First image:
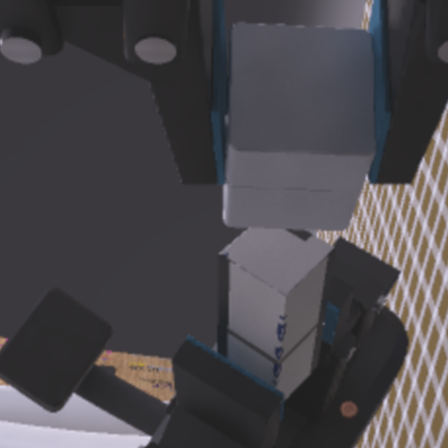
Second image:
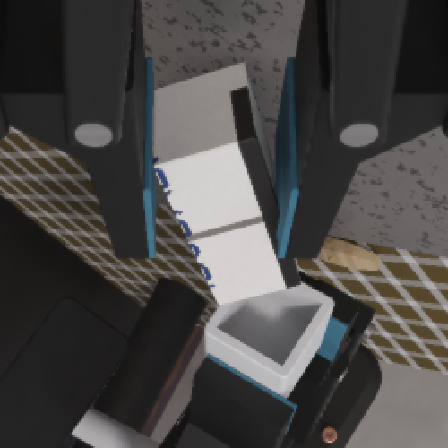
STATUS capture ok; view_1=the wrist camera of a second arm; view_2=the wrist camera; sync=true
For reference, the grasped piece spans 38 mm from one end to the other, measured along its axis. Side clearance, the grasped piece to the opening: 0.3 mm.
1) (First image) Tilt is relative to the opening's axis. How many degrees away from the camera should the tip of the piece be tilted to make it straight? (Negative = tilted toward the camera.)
-18°
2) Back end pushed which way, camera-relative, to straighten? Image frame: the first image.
Away from the camera.
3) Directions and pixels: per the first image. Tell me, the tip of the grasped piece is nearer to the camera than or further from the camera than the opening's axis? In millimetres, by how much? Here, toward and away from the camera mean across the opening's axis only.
nearer, 4.6 mm
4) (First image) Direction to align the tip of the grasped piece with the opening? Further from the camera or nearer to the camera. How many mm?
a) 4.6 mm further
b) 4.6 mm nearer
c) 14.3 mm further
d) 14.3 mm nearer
a
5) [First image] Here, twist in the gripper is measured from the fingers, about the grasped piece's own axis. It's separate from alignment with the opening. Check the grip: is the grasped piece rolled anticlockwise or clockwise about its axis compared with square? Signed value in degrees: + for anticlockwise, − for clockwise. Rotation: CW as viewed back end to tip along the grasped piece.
+5
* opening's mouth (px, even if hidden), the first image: (286, 173)
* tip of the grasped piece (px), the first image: (278, 250)
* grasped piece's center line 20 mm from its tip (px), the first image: (271, 318)
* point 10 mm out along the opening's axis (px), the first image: (281, 201)
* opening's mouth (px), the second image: (269, 315)
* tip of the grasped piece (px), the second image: (254, 261)
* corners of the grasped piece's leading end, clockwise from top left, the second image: (211, 239), (290, 218), (301, 285), (219, 306)
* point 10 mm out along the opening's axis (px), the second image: (272, 296)
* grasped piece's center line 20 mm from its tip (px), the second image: (228, 191)
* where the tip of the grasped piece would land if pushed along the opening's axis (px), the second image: (250, 303)
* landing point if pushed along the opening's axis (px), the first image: (288, 199)
